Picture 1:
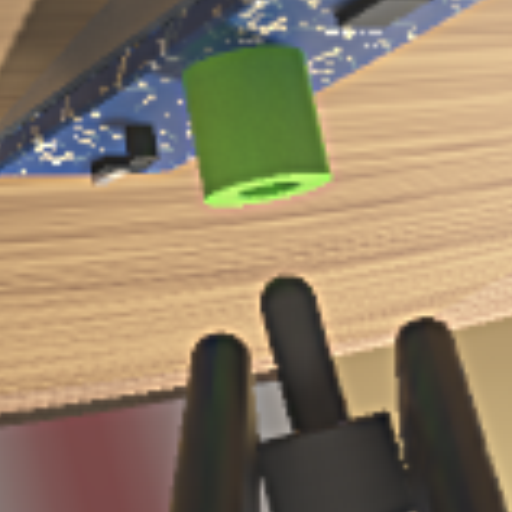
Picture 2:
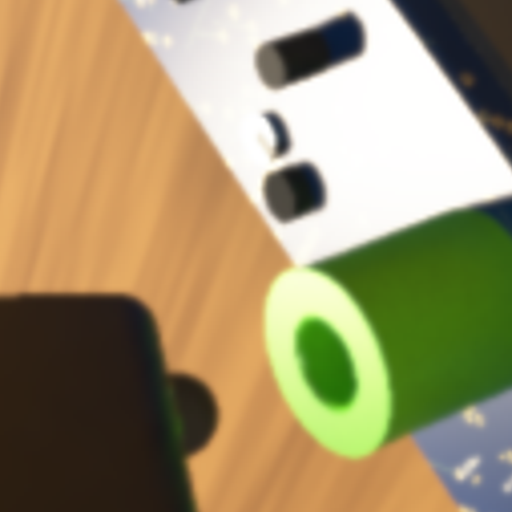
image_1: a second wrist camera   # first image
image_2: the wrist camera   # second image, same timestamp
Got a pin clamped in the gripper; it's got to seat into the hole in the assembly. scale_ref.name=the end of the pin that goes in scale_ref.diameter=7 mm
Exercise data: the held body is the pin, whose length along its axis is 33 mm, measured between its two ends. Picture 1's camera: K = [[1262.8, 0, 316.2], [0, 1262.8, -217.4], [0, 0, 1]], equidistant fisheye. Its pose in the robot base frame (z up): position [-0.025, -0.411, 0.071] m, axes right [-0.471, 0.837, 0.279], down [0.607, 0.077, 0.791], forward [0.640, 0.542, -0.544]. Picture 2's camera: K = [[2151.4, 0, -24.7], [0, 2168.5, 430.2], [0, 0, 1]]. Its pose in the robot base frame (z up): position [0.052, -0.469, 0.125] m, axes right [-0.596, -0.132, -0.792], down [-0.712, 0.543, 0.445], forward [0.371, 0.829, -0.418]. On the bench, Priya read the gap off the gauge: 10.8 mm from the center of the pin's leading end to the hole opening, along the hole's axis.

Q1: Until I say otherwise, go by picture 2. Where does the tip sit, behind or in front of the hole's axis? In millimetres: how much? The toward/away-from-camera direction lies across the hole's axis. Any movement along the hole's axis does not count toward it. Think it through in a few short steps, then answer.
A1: Picture 2: tip at (210, 399), hole at (325, 363)
Picture 1: tip at (281, 275), hole at (268, 190)
Let g be the gap along the axis, d the offset away from picture 2's camera, and s the offset downward in picture 2
s ≈ -0.9 mm
In picture 2 it looks 9.3 mm out along the axis: 0.85 g + 0.52 d = 9.3
In picture 1 it looks -0.6 mm across the axis (right is positive): 0.56 d + 0.83 s = -0.6
Solving: g = 10.8 mm, d = 0.3 mm
Final answer: Behind, 0.3 mm
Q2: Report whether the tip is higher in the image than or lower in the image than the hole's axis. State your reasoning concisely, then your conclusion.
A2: Tip at (210, 399), hole at (325, 363)
Gap along the axis ≈ 10.8 mm
Pushed straight in, it lands at (319, 353)
Its miss has a component of 11.6 px toward the top of the picture
Scale that way ≈ 12.43 px/mm
Offset = 11.6 / 12.43 = 0.9 mm
Final answer: Higher
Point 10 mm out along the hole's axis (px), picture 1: (284, 268)
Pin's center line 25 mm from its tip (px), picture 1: (332, 471)
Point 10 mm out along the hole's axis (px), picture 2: (224, 406)
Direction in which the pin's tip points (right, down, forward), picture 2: [0.85, -0.38, 0.36]
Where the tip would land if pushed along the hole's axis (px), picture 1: (263, 192)
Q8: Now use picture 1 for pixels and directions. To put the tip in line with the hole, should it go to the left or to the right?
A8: Right
